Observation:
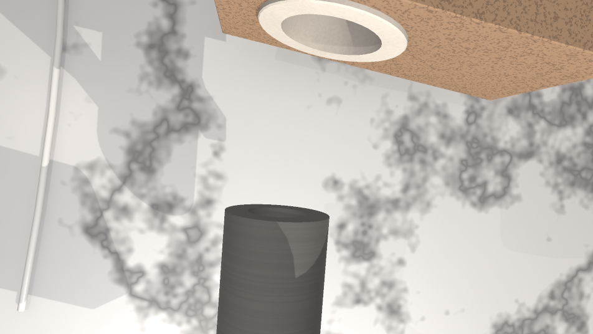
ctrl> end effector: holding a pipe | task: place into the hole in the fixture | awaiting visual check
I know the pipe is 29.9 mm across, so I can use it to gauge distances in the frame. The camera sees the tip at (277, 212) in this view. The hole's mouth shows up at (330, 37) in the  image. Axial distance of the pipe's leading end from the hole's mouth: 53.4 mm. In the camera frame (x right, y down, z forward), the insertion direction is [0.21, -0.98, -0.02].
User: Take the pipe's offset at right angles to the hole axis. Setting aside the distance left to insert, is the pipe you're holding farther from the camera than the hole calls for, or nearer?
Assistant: Nearer

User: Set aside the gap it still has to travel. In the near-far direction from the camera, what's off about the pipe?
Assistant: It's too near the camera.
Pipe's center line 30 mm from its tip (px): (269, 314)
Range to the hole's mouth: 11.6 cm
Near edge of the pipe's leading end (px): (274, 221)

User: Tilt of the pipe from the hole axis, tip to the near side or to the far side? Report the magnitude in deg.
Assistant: Near side, 1 degree
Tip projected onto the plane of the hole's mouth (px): (316, 28)
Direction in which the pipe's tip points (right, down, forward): [0.08, -1.00, -0.04]

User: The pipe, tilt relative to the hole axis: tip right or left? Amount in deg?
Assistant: Left, 8 degrees

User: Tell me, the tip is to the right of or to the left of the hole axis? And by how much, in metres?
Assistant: Left, 0.004 m

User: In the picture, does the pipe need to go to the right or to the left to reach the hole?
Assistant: It needs to go to the right.
